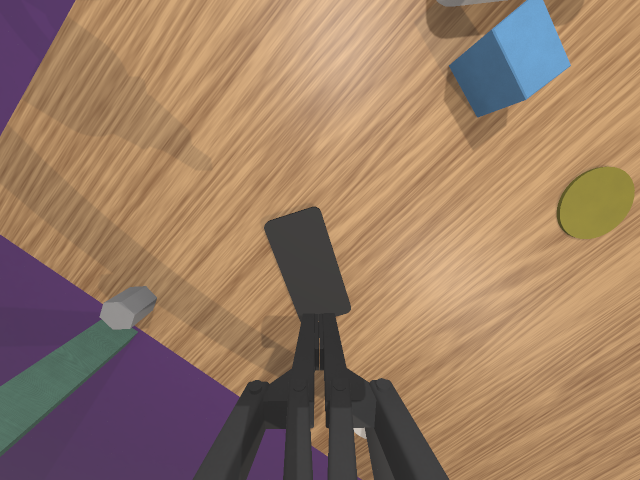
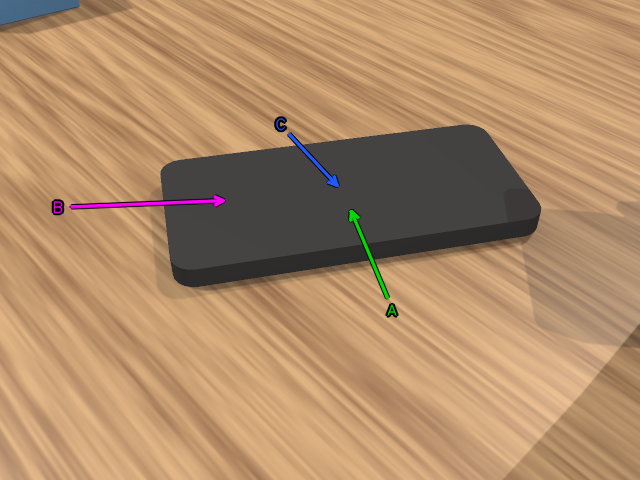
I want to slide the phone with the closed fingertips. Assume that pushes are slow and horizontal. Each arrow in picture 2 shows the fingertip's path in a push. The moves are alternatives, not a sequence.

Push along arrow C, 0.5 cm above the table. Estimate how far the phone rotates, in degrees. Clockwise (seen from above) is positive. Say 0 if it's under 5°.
0

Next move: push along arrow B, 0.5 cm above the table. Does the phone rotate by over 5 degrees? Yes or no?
No
